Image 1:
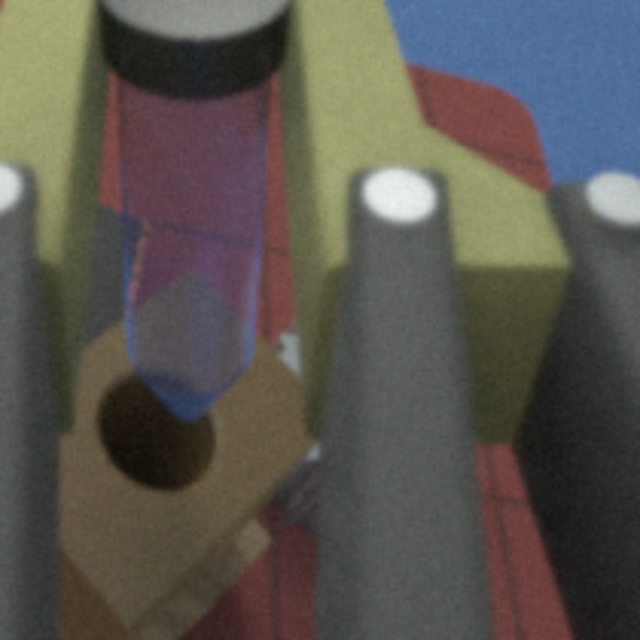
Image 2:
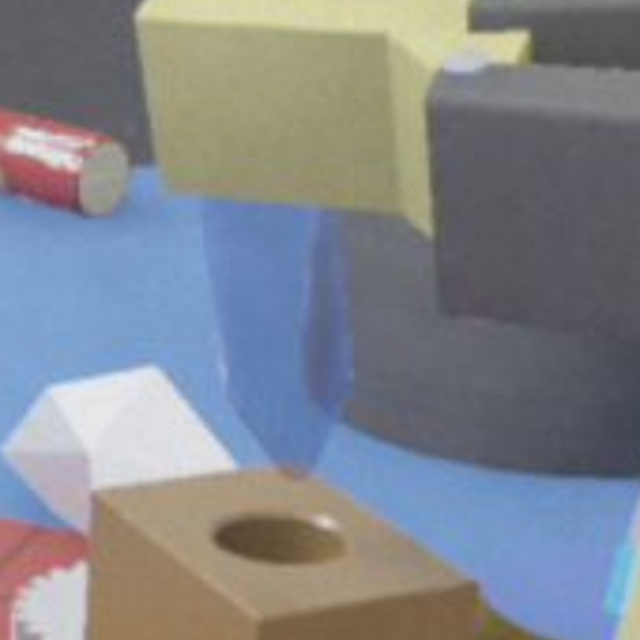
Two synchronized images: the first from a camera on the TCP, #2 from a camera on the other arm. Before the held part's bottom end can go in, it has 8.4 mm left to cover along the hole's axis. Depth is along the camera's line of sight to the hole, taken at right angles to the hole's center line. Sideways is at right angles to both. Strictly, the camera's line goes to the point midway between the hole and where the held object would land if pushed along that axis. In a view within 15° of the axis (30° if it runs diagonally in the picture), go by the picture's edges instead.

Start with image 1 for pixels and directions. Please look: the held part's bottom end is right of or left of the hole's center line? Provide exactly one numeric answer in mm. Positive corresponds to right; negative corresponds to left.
2
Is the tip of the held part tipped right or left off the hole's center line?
Right
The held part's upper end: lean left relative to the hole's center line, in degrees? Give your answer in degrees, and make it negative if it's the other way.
19
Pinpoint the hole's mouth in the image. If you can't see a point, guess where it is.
(160,428)
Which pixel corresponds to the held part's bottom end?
(189,408)
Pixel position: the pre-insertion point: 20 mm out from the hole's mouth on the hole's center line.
(209,353)
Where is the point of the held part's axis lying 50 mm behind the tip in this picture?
(193,126)
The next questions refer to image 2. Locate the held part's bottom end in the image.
(298,472)
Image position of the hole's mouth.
(280,536)
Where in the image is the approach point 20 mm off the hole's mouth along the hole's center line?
(294,385)
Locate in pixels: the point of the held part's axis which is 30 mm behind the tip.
(274,269)
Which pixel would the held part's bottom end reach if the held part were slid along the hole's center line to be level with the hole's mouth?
(292,534)
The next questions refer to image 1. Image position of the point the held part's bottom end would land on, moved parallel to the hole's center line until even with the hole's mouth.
(169,437)
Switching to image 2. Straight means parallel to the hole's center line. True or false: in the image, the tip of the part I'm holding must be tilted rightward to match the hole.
False
